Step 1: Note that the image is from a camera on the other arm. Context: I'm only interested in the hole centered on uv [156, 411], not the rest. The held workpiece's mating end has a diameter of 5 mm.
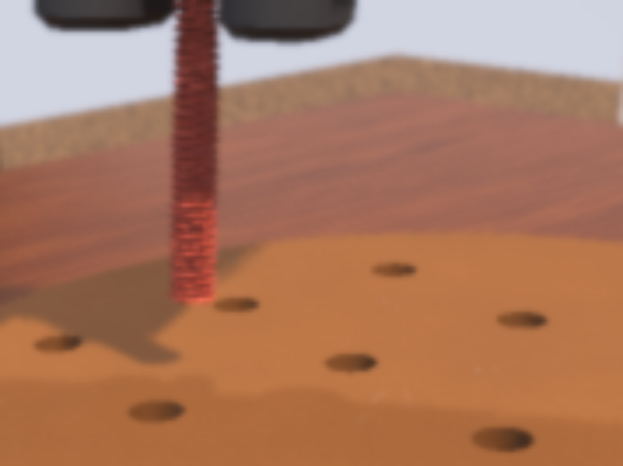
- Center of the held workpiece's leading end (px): [192, 297]
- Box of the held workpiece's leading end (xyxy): [169, 291, 215, 304]
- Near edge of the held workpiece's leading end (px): [193, 304]
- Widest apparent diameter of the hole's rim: 57 px
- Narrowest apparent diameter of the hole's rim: 22 px
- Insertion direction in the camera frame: [0.05, 0.88, 0.48]
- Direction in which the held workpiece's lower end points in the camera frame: [-0.01, 0.90, 0.44]
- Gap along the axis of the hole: 8.1 mm
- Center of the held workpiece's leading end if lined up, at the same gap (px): [151, 333]
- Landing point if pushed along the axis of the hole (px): [196, 371]
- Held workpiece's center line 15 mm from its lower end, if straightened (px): [185, 151]
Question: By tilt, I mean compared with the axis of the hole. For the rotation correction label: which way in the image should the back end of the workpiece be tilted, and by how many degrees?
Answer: Left, 4°
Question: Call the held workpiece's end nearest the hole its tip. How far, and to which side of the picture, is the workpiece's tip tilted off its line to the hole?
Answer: 4° to the left
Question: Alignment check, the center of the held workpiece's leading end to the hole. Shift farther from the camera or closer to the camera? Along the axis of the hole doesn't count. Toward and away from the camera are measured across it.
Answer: Closer
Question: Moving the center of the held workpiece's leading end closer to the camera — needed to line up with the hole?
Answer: Yes
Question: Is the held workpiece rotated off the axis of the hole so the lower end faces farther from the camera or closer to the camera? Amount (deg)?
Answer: 2° closer
